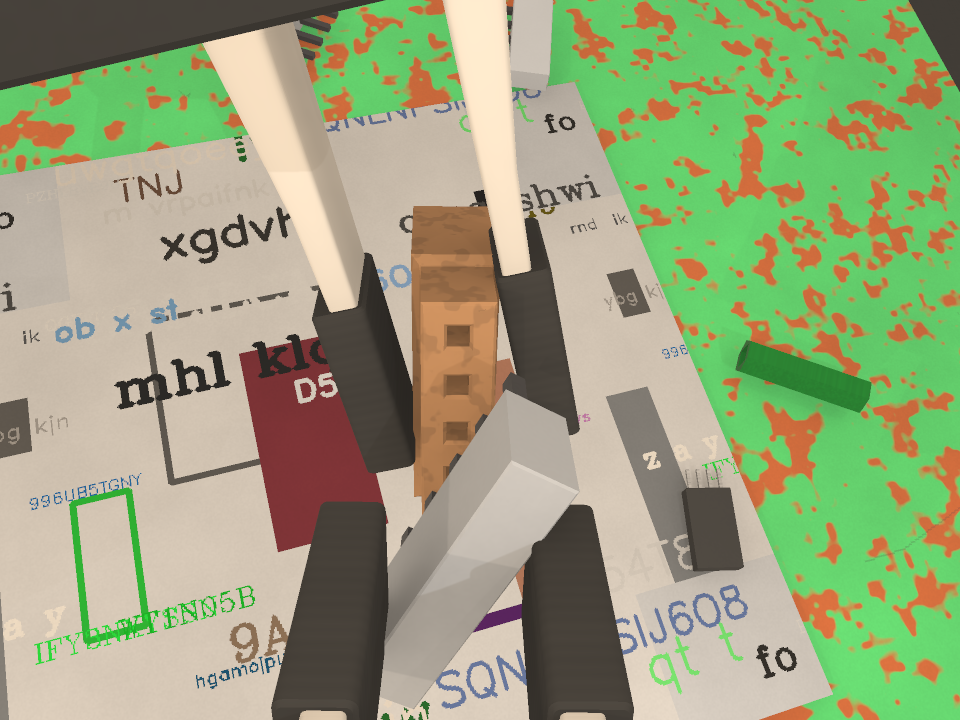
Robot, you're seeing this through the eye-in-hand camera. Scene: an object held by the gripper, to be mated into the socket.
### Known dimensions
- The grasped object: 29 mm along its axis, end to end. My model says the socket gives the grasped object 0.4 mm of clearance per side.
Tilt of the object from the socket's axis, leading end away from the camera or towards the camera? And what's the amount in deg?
0°
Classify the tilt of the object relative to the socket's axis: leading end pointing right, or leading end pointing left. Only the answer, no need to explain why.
Right
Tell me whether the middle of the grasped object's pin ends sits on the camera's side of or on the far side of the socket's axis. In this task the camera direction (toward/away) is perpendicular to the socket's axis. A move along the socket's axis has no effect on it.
Far side
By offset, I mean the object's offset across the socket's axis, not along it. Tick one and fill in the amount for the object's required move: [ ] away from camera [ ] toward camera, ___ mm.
Toward camera, 4.8 mm
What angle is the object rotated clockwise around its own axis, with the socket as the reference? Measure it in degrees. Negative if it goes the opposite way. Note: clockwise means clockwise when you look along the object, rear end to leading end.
+28
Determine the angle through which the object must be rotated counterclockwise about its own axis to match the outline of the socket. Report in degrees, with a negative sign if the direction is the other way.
+28
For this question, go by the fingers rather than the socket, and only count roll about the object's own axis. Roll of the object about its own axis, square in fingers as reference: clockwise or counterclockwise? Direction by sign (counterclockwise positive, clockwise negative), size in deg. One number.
-28
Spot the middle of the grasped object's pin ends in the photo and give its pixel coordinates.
(460, 461)
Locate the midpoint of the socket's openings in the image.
(457, 433)
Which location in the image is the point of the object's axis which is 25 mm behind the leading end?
(458, 577)
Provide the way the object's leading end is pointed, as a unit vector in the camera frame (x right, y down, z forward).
[-0.01, -0.47, 0.88]
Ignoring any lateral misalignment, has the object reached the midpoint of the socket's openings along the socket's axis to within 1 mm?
Yes
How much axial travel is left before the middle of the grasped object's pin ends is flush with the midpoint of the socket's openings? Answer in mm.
0.5 mm
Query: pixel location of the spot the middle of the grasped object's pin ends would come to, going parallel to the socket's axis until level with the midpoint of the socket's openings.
(460, 459)
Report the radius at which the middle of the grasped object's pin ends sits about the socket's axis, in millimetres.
4.8 mm
